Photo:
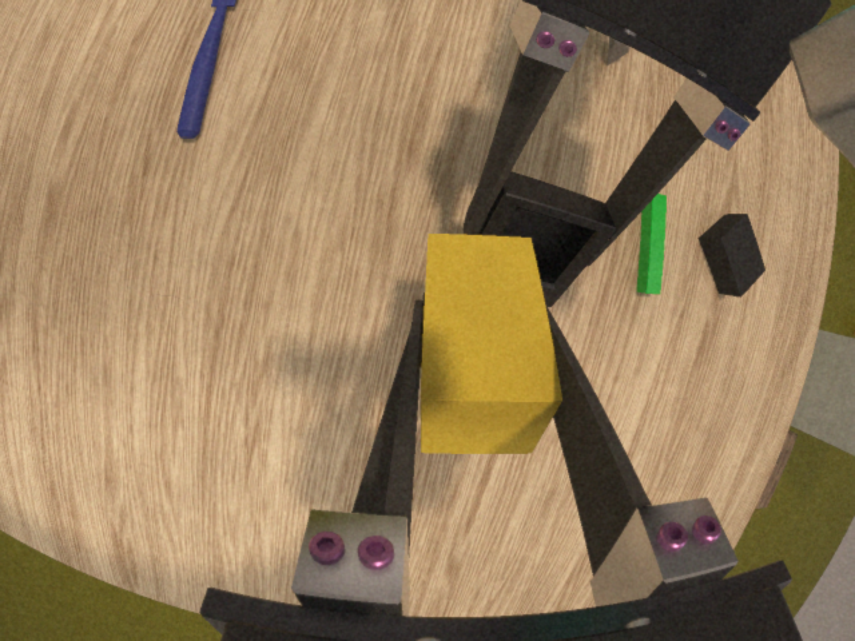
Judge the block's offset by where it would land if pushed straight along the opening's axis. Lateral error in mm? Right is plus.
-31 mm

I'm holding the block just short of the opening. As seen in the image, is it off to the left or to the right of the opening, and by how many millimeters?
To the left, 31 mm

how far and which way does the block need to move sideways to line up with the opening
31 mm right

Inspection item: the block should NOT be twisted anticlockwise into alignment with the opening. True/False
True

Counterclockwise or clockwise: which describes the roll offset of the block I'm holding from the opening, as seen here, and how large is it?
Counterclockwise, 16°.

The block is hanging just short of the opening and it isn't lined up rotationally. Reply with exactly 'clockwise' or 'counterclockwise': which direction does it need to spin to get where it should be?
clockwise

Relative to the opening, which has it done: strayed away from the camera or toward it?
toward

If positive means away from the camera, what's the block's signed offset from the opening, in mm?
-19 mm

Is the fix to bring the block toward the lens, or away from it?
Away from the lens, 19 mm.

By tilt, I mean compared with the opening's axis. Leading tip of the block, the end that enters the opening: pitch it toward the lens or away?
Toward the lens
